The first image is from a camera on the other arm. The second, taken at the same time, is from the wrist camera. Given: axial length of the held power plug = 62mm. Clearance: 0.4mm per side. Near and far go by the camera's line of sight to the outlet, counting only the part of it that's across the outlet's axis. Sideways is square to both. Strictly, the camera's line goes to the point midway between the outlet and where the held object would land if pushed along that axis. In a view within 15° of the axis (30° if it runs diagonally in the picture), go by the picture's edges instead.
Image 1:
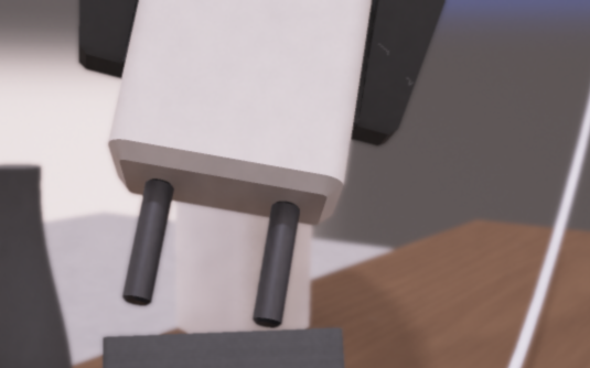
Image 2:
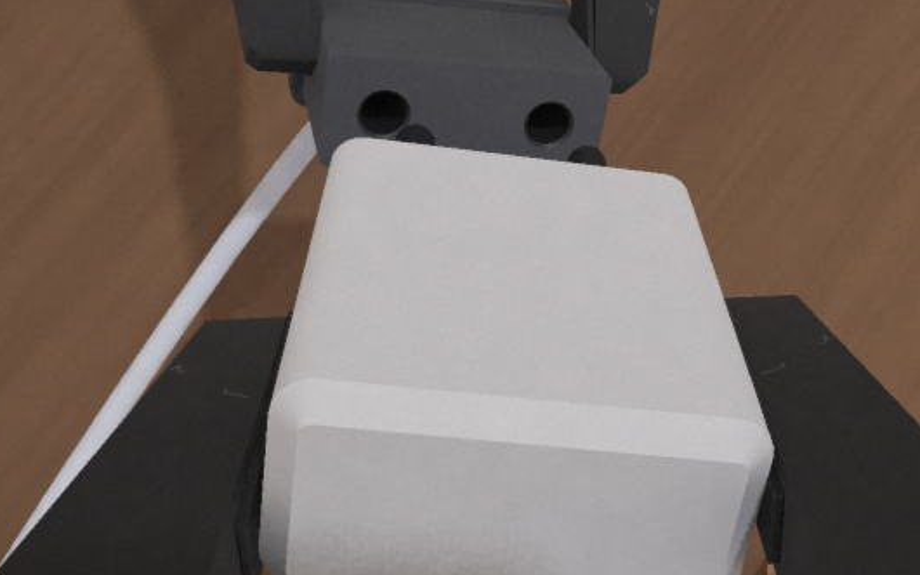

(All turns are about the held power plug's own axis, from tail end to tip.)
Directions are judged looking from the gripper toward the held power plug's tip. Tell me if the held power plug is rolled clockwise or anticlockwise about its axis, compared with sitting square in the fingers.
Clockwise

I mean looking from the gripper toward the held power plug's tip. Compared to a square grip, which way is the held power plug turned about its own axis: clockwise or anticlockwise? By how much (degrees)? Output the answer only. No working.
Clockwise, 10°
